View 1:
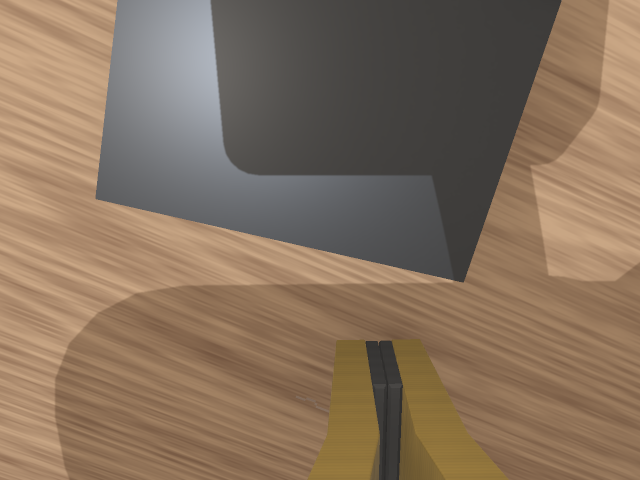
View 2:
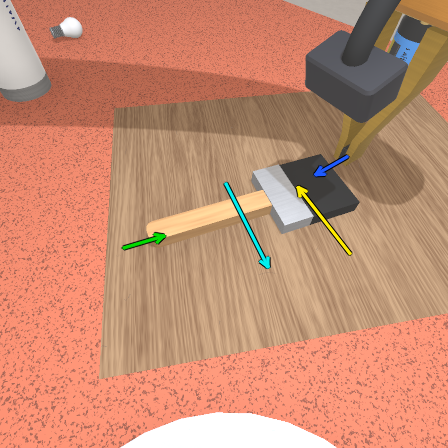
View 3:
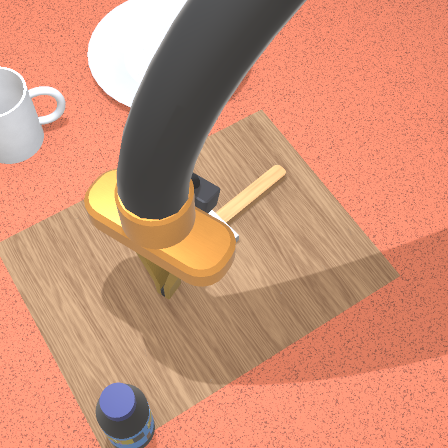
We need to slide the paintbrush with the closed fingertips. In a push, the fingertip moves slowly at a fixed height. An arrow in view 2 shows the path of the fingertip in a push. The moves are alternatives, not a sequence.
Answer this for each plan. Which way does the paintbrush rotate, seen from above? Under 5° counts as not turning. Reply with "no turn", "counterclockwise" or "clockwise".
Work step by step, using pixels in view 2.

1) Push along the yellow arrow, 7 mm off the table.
Center of mass: (272, 199)
Path: (350, 253) to (298, 187)
Looking along the push, its line passes 28 mm right of the center of mass.
Pushing on the right turns it counterclockwise.
Answer: counterclockwise

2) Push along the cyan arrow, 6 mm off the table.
Center of mass: (272, 199)
Path: (225, 183) to (267, 266)
Looking along the push, its line passes 32 mm right of the center of mass.
Pushing on the right turns it counterclockwise.
Answer: counterclockwise
